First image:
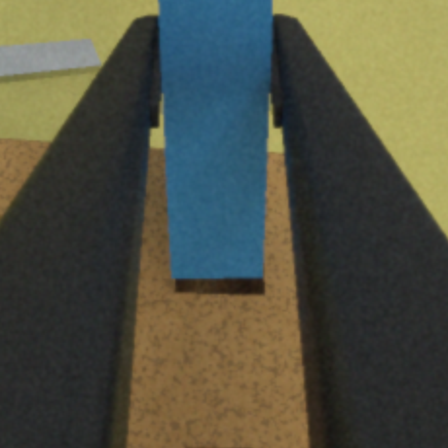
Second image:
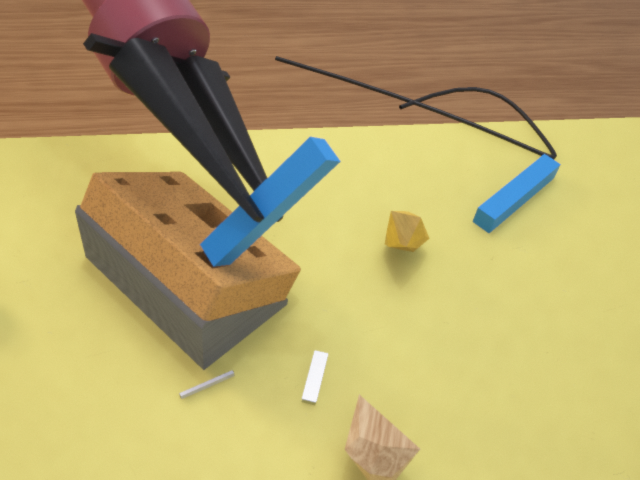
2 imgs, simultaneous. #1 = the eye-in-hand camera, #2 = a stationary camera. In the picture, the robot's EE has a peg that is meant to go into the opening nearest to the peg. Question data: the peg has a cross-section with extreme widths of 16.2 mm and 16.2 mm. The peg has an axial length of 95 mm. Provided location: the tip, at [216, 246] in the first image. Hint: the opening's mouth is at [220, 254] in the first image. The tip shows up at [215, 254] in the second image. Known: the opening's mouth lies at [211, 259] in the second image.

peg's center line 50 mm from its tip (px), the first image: [215, 14]
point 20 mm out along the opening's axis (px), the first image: [228, 204]
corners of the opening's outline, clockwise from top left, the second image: [193, 252], [211, 249], [230, 265], [212, 268]
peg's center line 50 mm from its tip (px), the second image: [270, 201]
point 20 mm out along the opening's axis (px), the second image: [225, 231]
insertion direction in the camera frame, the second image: [-0.44, 0.82, 0.36]
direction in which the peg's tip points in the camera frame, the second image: [-0.69, 0.60, 0.41]
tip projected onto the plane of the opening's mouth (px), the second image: [213, 259]
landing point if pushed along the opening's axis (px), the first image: [215, 253]
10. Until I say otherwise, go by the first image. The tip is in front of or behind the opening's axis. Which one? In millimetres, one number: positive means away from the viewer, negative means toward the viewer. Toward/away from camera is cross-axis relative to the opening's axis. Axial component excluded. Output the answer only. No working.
+0.1
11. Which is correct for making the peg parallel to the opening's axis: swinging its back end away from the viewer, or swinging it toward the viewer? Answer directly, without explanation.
toward
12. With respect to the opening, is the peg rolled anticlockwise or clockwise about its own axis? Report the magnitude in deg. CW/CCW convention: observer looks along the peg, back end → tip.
0 deg
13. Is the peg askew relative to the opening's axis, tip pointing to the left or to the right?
right
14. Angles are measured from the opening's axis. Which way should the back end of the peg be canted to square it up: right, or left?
It should be canted right.
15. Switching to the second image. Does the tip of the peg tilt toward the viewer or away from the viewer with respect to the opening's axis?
away
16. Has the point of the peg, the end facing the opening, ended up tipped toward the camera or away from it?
Away from it
